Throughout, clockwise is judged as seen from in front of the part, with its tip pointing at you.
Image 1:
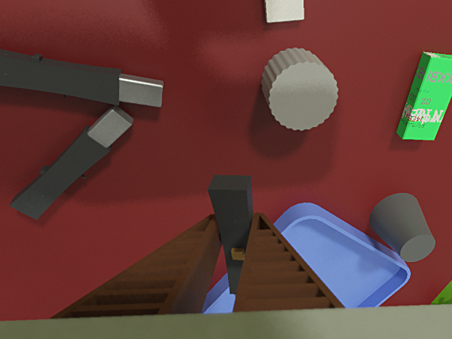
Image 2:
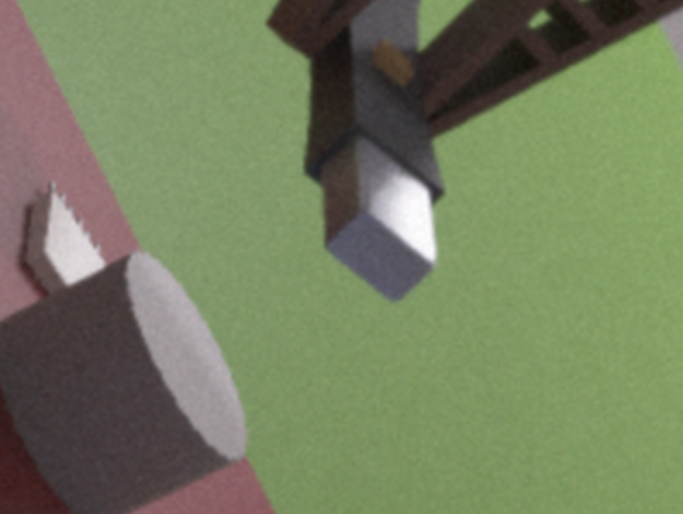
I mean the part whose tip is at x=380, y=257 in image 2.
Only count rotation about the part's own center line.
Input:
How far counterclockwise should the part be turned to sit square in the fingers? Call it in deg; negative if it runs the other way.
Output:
-7
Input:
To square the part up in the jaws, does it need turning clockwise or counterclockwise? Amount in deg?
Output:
clockwise, 7°
